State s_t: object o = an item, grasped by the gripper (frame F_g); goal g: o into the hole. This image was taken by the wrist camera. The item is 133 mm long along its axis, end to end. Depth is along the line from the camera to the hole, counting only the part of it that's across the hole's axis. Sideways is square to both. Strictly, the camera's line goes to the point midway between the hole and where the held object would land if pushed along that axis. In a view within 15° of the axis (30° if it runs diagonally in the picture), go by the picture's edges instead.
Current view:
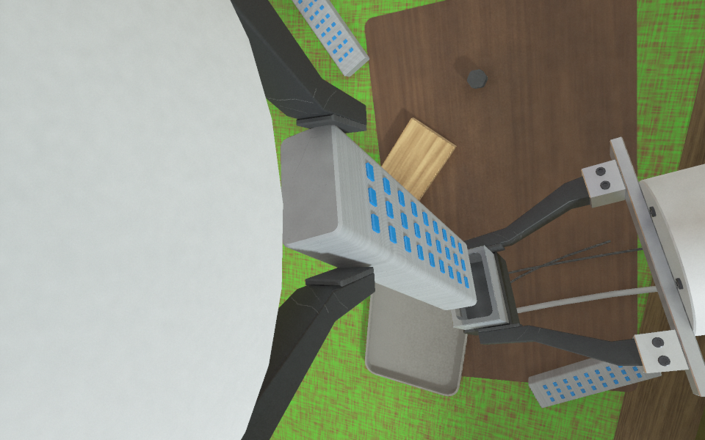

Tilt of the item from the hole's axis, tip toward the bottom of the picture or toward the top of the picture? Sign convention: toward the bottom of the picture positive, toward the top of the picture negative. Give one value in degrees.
+1

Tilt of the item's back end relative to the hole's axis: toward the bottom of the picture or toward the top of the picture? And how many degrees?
Up, 1°

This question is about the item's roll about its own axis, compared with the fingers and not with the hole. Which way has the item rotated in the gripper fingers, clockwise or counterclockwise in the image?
Counterclockwise

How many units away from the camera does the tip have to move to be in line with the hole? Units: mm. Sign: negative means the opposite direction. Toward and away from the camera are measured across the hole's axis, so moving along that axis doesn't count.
-4.8

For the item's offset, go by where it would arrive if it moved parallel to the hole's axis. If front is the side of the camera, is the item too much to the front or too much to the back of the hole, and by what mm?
Too much to the back, 4.8 mm.

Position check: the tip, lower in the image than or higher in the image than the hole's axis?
Higher

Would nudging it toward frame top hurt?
Yes

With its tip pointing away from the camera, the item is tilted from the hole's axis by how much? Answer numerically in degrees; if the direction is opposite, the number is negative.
-1

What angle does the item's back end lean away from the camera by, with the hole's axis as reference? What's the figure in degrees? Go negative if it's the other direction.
+1
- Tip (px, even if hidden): [454, 275]
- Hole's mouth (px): [468, 285]
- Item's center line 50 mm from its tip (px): [419, 253]
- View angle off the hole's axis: 17°
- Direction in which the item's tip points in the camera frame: [0.48, 0.30, 0.83]
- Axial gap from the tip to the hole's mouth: 14.1 mm
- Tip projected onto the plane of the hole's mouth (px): [461, 280]
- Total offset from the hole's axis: 4.9 mm
